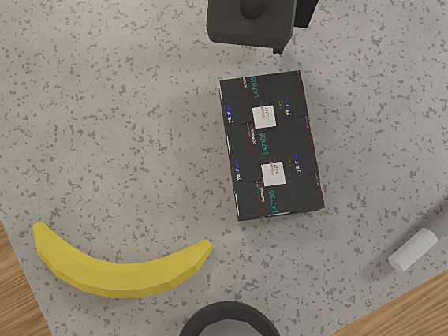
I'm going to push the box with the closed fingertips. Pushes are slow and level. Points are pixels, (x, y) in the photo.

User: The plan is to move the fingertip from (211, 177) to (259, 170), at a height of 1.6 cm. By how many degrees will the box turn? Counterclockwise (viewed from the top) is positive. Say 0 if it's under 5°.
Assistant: 14

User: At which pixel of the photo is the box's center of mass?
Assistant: (269, 146)

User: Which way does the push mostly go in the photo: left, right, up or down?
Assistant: right
